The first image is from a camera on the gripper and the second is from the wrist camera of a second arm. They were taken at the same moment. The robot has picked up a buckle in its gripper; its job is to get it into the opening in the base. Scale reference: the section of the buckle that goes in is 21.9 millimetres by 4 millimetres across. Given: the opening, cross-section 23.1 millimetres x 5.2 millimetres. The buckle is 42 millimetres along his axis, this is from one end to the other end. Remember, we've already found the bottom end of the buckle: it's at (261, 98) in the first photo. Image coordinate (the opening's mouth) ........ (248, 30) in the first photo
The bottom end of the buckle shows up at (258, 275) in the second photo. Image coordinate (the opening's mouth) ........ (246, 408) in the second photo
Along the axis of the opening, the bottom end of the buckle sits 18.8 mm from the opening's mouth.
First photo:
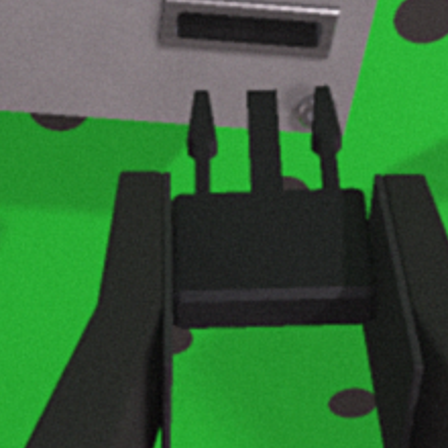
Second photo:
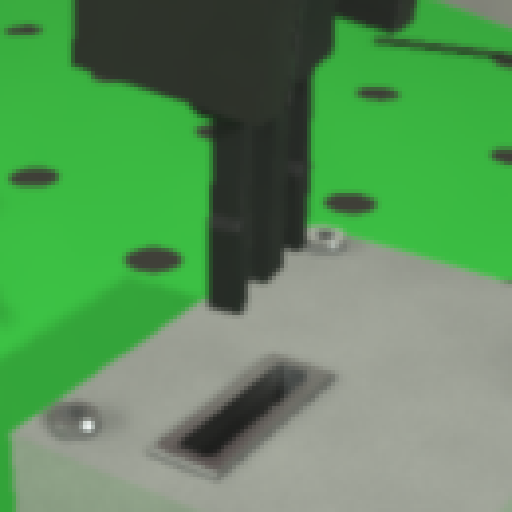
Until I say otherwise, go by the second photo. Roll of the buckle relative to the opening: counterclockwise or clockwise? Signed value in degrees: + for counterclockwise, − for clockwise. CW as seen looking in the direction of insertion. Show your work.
Across its tip, its midline runs from (242, 271) to (275, 279)
Matched to the opening, that would run from (243, 270) to (273, 280)
So it's rolled about 9° counterclockwise
Answer: 9
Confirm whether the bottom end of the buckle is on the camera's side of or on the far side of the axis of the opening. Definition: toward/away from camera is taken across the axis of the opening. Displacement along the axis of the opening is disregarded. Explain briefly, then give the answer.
The second photo: tip at (258, 275), opening at (246, 408)
The first photo: tip at (261, 98), opening at (248, 30)
Let g be the gap along the axis, d the offset away from the second photo's camera, and s the offset to the right in the second photo
s ≈ 1.0 mm
In the second photo it looks 15.0 mm out along the axis: 0.85 g + 0.53 d = 15.0
In the first photo it looks 1.2 mm across the axis (right is positive): -0.94 d - 0.35 s = 1.2
Solving: g = 18.7 mm, d = -1.6 mm
Answer: Camera's side
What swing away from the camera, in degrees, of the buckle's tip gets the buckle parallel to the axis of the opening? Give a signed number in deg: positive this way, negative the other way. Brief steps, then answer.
If it were straight, the buckle would be seen about 63° from end-on
It's seen about 64° from end-on
Its tail end leans 64 - 63 = 1° away from the camera, so its tip points towards the camera
Answer: 1
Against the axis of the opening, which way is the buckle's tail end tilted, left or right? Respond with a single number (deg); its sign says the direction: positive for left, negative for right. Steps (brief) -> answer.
Tip at (258, 275)
10 mm back along its center line: (261, 194)
If it were straight, that would be at (260, 194)
The difference has a component of 1.3 px right
At about 9.07 px/mm, that's 1.3 / 9.07 = 0.1 mm
Its tail end leans asin(0.1 / 10) = 1° that way, so its tip points left
Answer: -1
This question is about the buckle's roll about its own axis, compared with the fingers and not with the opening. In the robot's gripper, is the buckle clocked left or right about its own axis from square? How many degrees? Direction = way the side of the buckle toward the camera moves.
4 degrees right
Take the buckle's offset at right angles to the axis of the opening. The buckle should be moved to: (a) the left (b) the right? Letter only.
a
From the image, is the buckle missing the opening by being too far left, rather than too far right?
No
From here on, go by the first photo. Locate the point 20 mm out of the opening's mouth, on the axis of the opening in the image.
(254, 112)
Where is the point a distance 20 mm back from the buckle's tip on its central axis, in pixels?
(266, 191)
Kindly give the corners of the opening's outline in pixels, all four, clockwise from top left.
(177, 10), (324, 22), (318, 48), (174, 37)
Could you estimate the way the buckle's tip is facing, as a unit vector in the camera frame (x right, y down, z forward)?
[0.03, -0.71, 0.70]
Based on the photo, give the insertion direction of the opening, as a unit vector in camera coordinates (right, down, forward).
[0.01, -0.72, 0.70]
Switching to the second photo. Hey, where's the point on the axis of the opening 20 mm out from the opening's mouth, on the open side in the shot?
(250, 259)
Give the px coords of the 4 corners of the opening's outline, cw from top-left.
(174, 445), (278, 362), (313, 374), (211, 459)
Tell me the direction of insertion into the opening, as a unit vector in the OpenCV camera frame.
[0.04, 0.86, 0.50]
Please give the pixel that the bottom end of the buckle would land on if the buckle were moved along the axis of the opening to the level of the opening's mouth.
(254, 415)
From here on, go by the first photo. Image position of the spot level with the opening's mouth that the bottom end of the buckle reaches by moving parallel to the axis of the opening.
(255, 21)
